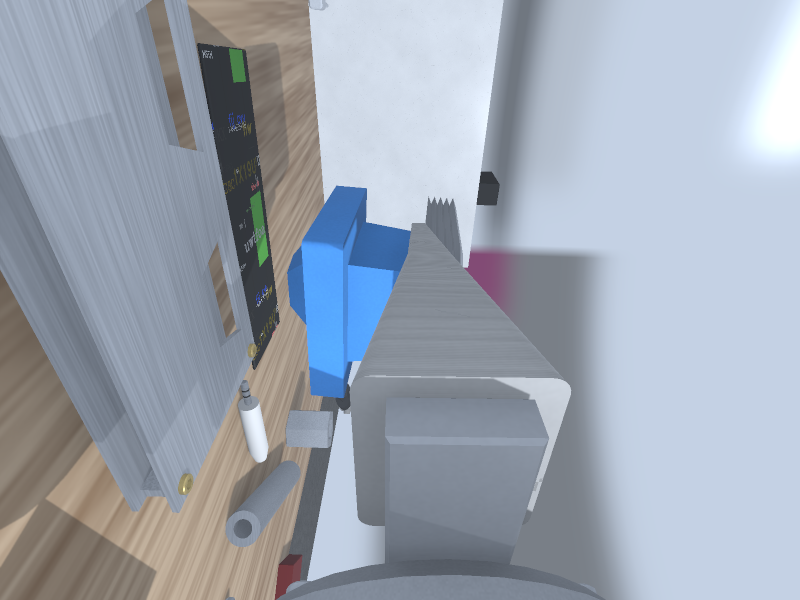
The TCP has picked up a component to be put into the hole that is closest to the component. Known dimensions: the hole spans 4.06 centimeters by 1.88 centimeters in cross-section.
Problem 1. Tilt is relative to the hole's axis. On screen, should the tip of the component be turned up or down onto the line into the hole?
down
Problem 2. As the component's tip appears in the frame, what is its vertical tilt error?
Tip tilted up
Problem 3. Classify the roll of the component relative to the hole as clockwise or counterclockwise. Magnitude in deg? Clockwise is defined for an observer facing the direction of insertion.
0°
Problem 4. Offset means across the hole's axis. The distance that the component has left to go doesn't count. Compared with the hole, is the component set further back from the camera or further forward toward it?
Further back
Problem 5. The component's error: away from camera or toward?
Away from the camera.
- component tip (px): (291, 283)
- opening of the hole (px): (222, 298)
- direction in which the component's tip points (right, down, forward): [-1.00, -0.09, 0.01]
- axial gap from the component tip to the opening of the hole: 23.0 mm
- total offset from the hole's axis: 7.0 mm
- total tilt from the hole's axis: 3°
